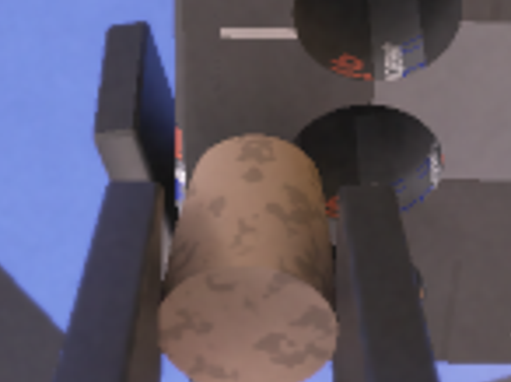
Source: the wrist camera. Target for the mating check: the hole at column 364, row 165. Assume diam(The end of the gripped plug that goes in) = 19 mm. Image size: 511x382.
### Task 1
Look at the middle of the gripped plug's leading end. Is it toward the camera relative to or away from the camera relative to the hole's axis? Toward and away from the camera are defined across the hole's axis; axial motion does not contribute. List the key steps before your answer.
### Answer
Leading end at [256, 185], hole at [364, 165]
Gap along the axis ≈ 4.9 mm
Pushed straight in, it lands at [256, 160]
Its miss has a component of 8.8 px toward the camera
Scale that way ≈ 6.05 px/mm
Offset = 8.8 / 6.05 = 1.5 mm
Final answer: toward

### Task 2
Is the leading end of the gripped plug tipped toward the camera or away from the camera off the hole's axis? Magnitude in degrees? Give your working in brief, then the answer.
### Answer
If it were straight, the gripped plug would be seen about 41° from end-on
It's seen about 40° from end-on
Its tail end leans 41 - 40 = 1° toward the camera, so its leading end points away from the camera
Final answer: away, 1°
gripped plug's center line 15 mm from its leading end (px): [250, 269]
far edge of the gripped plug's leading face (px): [259, 233]
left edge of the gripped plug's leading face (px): [192, 186]
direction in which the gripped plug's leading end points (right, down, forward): [0.04, -0.63, 0.77]
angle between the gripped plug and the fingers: 19°
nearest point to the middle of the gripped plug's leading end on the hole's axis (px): [366, 191]
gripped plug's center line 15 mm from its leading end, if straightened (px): [255, 271]
